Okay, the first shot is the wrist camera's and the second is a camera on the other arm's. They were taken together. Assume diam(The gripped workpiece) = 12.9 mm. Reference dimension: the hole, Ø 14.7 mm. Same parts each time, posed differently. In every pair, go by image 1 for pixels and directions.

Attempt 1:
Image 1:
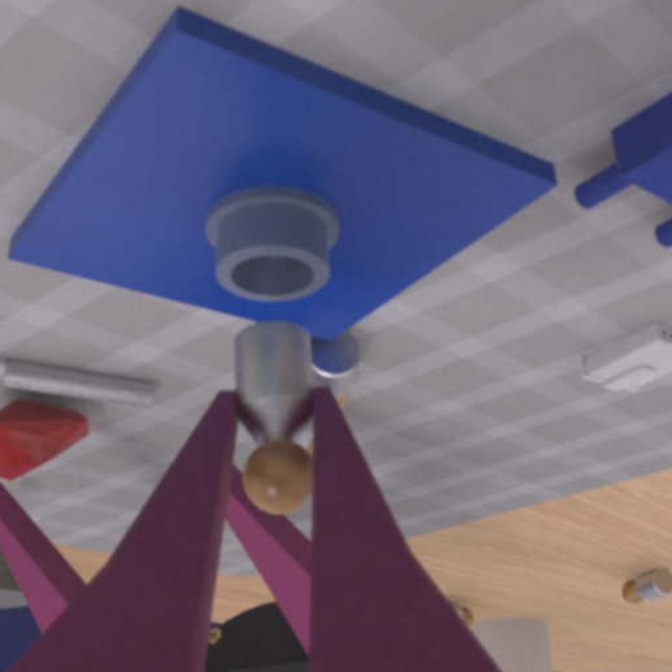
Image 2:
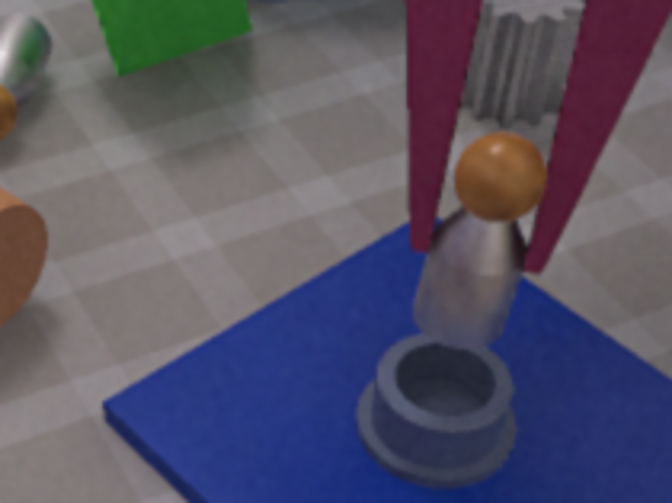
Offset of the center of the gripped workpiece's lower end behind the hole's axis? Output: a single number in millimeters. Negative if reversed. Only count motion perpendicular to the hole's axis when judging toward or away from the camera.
0
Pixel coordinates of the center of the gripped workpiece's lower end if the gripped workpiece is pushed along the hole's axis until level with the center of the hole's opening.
(272, 276)
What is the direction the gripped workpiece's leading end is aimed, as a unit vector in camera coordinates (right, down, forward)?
[-0.11, -0.84, 0.53]
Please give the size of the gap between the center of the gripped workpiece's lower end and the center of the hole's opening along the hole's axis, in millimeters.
12 mm

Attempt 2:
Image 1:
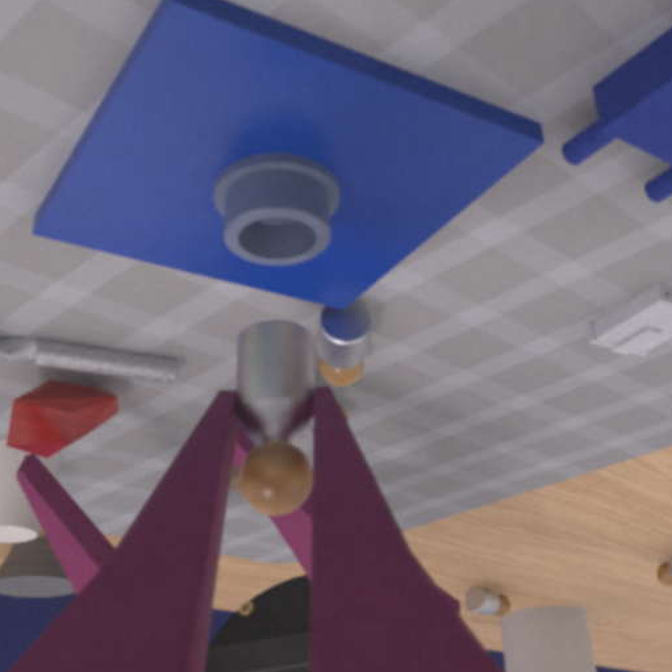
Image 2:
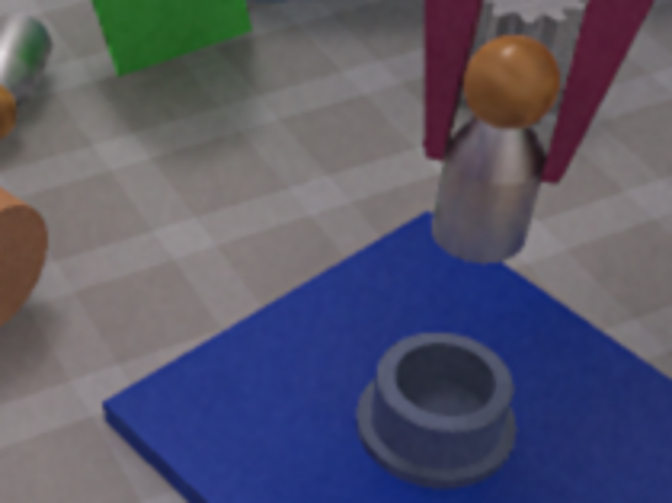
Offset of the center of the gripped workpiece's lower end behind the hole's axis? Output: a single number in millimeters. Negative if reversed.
-6
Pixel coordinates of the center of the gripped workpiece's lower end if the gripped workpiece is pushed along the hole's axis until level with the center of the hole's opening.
(274, 222)
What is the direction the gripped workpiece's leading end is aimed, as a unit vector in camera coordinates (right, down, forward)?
[-0.06, -0.86, 0.50]
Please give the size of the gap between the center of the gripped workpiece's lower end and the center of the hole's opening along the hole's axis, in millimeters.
23 mm
